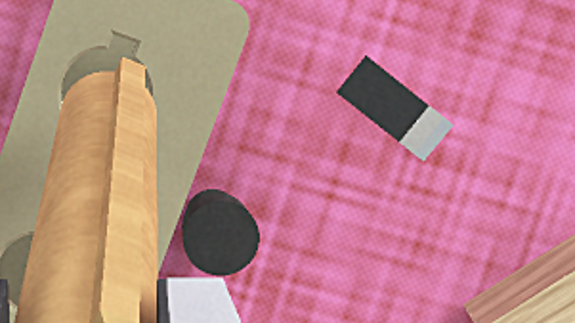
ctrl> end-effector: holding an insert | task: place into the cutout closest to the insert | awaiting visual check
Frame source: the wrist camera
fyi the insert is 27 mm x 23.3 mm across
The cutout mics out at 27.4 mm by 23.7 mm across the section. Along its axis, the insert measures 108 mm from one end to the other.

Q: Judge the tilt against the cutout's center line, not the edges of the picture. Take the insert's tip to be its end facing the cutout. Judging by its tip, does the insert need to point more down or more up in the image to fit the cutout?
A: down
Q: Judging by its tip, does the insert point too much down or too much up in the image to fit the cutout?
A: up
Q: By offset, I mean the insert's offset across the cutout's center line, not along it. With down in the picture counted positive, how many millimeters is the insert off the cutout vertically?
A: 1.9 mm
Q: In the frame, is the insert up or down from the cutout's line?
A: It's down from the line in the frame.
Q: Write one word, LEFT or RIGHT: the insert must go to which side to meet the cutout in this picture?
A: LEFT
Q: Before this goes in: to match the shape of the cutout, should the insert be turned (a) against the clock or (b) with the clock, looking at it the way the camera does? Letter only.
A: a
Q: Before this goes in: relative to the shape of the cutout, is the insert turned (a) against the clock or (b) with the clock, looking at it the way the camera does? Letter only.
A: b
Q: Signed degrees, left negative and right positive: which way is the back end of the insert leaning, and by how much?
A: -2°
